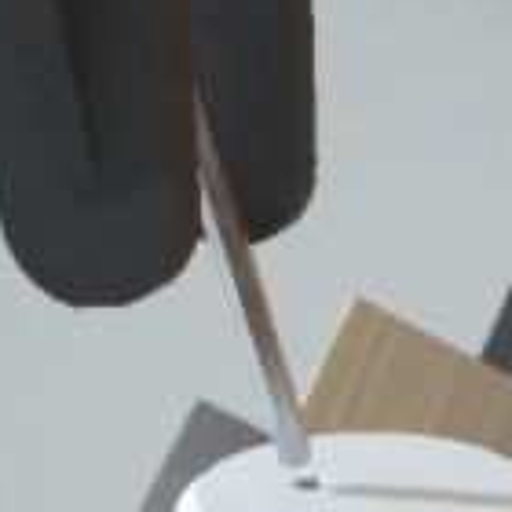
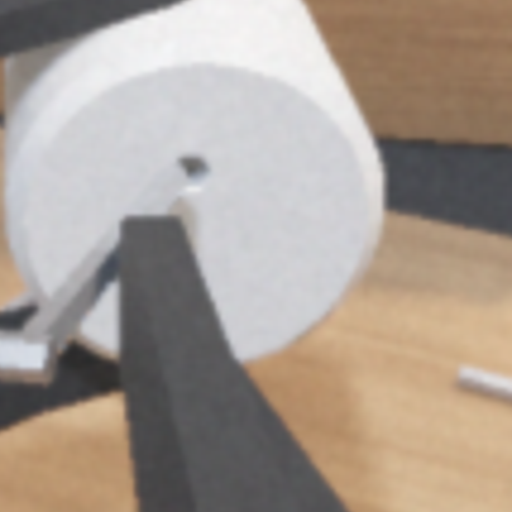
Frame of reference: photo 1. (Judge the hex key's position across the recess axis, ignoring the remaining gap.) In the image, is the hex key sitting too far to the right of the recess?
No

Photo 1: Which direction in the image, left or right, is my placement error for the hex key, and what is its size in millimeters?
Left, 1.3 mm

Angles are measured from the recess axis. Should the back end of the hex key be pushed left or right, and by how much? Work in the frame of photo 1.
Right, 13°

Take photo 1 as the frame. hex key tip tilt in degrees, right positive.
13

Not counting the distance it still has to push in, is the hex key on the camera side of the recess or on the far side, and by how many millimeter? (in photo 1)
On the camera side, 1.7 mm.

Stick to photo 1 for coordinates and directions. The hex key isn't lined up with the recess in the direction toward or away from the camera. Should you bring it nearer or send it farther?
Farther

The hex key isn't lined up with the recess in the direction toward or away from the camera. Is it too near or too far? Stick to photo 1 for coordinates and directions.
Too near

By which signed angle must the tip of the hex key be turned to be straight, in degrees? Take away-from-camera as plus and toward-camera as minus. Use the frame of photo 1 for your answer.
-17°
